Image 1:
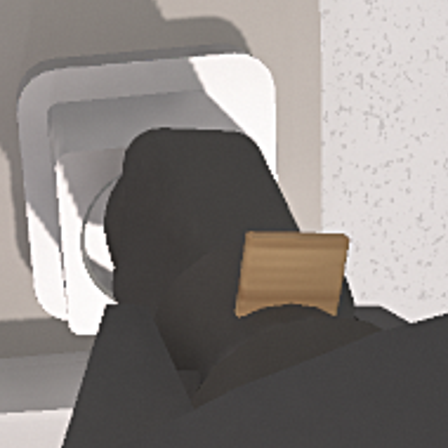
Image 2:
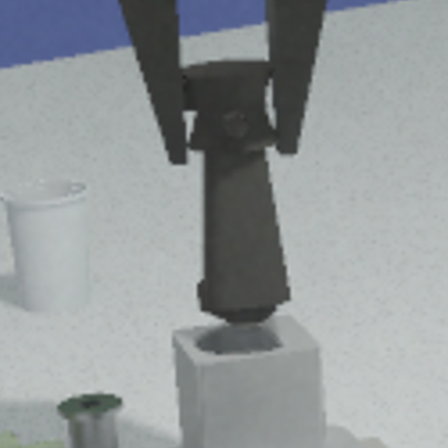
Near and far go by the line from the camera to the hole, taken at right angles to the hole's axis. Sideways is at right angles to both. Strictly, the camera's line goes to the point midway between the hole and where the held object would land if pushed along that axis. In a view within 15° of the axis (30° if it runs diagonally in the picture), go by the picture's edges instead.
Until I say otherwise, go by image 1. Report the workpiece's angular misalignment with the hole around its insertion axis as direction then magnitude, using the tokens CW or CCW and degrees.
CW 8.2

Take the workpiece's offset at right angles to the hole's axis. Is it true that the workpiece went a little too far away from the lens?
No

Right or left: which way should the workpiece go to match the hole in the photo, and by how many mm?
Left, 5 mm

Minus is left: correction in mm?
-5 mm
